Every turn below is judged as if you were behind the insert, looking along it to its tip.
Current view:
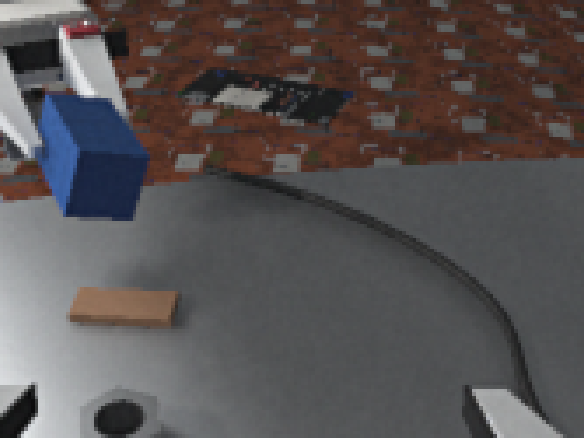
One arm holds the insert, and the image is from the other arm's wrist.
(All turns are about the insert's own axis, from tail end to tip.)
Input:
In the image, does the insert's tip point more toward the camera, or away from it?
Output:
Toward
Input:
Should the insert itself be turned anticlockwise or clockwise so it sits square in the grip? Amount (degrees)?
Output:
Clockwise, 16°
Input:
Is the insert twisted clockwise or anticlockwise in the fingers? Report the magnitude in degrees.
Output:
Anticlockwise, 16°
